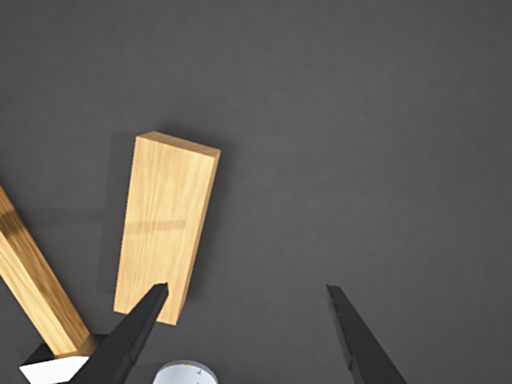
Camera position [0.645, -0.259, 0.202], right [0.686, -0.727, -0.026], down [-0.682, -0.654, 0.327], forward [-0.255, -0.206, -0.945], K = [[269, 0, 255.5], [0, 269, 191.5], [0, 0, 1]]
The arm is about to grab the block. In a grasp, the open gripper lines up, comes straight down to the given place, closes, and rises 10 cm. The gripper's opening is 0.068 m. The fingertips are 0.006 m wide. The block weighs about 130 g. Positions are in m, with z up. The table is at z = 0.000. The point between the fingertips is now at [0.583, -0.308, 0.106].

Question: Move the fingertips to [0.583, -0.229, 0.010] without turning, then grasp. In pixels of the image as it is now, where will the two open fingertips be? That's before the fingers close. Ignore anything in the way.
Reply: [125, 134] and [220, 134]

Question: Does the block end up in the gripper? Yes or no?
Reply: No

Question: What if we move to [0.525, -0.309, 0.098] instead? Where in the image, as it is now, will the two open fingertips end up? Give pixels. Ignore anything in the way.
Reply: [107, 344] and [237, 347]

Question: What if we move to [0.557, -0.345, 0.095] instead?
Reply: [200, 345] and [330, 347]
